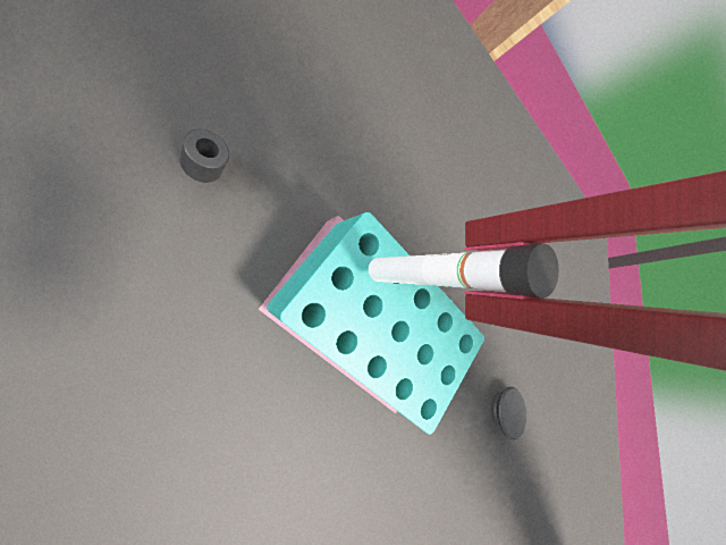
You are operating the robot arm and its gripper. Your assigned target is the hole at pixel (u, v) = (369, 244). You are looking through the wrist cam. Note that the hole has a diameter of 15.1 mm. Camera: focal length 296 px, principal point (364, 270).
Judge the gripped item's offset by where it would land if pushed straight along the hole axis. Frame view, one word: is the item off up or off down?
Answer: down
